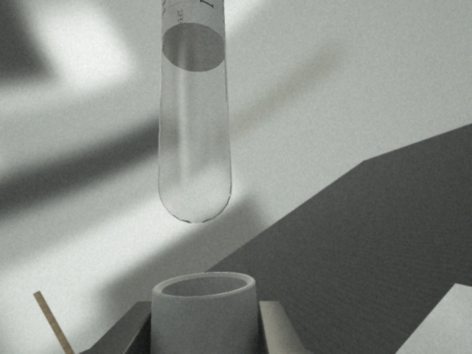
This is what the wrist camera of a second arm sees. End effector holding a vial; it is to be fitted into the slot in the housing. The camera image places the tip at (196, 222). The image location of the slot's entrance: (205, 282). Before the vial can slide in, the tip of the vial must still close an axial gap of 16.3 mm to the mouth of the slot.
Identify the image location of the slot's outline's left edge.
(162, 286)
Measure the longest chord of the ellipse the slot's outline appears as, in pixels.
86 px
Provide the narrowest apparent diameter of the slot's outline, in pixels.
20 px
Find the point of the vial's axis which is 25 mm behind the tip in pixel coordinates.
(195, 144)
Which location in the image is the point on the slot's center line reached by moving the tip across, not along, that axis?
(204, 222)
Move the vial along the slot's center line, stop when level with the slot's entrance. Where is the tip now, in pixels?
(197, 281)
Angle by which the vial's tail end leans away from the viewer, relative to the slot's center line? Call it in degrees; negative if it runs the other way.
0.0
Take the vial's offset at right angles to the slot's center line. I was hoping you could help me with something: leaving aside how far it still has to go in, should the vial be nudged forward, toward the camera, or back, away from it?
forward
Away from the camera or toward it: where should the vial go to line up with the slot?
Toward it
